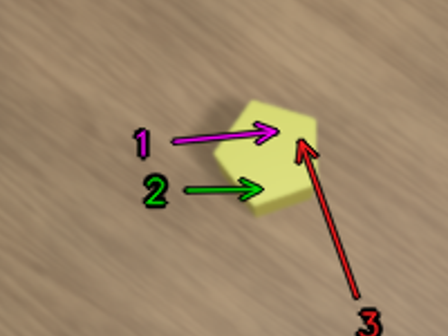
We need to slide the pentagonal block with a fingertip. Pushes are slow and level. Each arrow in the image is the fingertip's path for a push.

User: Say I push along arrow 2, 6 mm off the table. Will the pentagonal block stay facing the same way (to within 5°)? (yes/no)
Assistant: no
